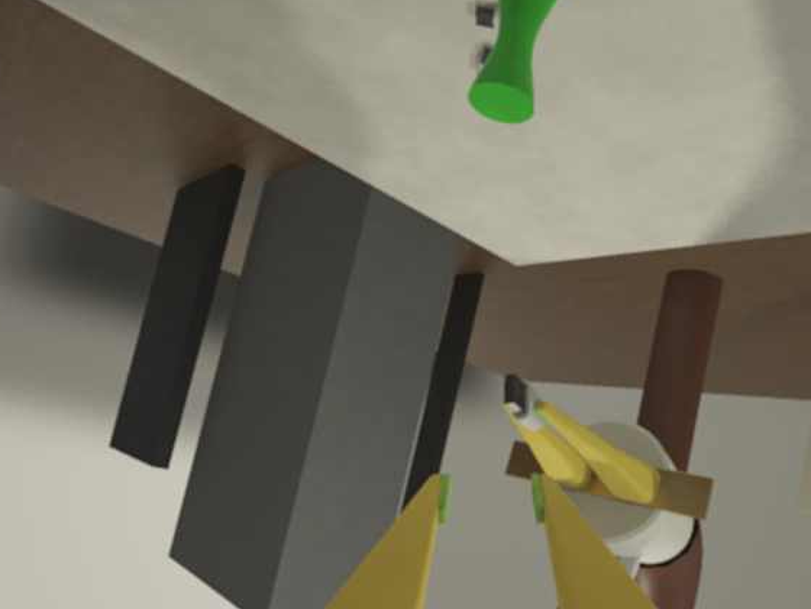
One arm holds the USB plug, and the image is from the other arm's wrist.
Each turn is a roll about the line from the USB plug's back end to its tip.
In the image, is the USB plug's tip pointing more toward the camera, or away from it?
Toward

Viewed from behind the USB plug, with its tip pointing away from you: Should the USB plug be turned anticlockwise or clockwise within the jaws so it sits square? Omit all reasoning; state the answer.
Anticlockwise
